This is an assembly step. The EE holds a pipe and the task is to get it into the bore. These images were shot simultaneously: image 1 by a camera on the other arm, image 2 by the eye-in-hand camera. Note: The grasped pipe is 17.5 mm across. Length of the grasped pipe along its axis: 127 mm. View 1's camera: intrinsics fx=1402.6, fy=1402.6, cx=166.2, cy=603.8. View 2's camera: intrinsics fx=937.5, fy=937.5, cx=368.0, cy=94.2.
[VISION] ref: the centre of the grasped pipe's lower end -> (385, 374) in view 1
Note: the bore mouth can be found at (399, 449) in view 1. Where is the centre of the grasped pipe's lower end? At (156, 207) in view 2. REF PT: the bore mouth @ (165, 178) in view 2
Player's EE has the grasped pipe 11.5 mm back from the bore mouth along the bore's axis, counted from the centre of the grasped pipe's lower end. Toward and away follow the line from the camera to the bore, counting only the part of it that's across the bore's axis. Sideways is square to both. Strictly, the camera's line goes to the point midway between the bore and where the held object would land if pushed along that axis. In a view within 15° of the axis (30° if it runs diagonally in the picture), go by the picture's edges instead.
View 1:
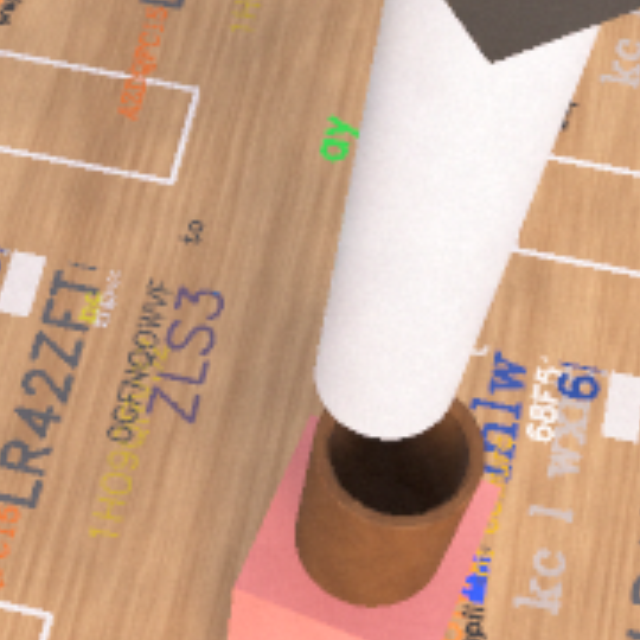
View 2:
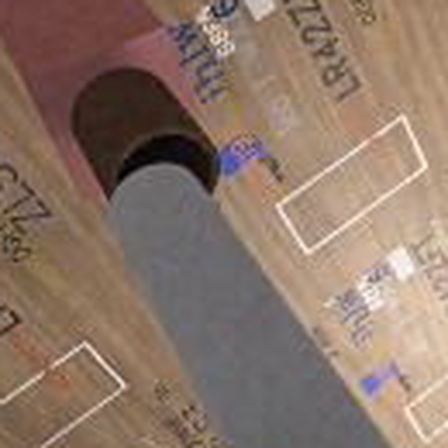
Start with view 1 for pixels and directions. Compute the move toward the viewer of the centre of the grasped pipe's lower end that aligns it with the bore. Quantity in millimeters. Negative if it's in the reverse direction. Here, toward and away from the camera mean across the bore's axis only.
3.3

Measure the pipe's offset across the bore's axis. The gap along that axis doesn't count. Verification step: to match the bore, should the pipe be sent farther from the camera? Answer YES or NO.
NO
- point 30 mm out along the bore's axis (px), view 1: (440, 328)
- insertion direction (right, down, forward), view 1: [0.01, 0.34, 0.94]
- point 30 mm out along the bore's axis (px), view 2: (221, 261)
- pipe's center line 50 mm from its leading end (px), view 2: (265, 383)
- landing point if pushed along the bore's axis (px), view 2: (137, 177)
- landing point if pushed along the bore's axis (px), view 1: (373, 417)
